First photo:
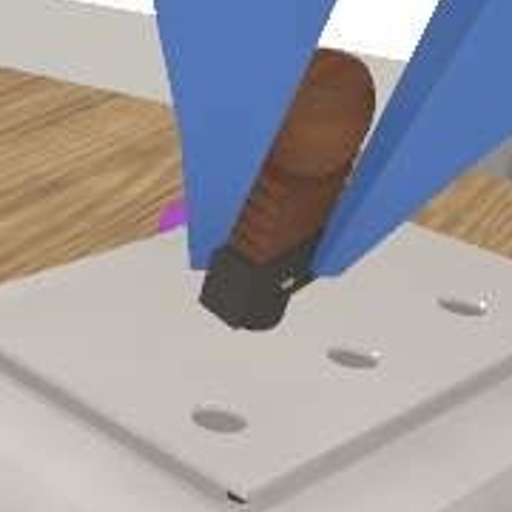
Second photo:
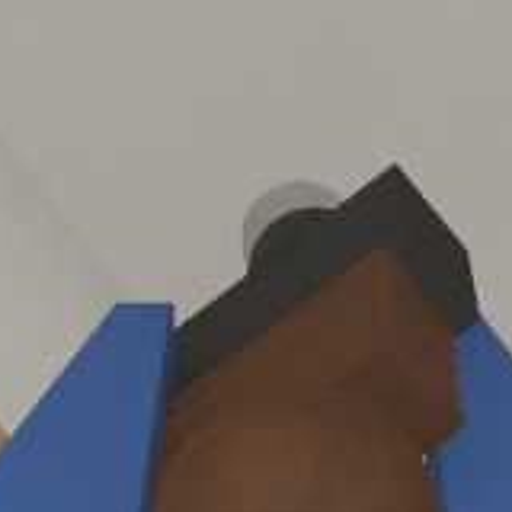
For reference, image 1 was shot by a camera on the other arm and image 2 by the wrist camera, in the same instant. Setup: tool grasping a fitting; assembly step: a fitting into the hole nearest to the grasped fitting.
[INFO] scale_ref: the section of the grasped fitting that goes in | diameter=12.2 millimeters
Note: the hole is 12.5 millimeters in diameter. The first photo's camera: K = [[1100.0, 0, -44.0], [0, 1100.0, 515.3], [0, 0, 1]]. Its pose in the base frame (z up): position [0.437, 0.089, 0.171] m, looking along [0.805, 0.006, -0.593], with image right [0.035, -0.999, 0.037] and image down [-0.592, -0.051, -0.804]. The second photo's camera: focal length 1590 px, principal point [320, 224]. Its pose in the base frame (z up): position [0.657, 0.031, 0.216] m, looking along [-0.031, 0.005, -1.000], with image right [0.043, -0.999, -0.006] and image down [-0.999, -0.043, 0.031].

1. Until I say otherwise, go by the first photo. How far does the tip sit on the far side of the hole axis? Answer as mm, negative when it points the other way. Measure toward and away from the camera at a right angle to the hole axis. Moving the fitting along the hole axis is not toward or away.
-1
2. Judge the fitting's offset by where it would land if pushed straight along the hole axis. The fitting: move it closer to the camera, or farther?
Farther
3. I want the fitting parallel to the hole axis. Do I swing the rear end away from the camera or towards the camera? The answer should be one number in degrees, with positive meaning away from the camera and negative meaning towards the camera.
17.3
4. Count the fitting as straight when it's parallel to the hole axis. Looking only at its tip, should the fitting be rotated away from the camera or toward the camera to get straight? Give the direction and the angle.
Toward the camera, 17.3°
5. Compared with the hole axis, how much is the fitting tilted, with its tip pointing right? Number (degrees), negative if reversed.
-4.3
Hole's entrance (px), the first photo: [219, 417]
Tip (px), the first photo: [253, 311]
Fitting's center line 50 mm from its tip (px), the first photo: [322, 96]
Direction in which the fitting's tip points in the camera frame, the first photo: [-0.02, 0.58, 0.81]
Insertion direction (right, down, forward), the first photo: [-0.04, 0.80, 0.59]
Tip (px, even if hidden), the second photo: [316, 268]
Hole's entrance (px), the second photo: [300, 240]
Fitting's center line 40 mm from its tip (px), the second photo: [300, 483]
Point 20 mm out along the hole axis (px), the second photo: [296, 249]
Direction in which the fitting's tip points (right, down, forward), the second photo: [0.02, -0.34, 0.94]
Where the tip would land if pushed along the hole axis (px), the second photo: [318, 253]
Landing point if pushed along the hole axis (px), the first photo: [229, 421]
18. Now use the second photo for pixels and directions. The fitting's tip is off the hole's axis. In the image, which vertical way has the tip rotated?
Up
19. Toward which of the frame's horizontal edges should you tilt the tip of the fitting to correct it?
Toward the bottom edge
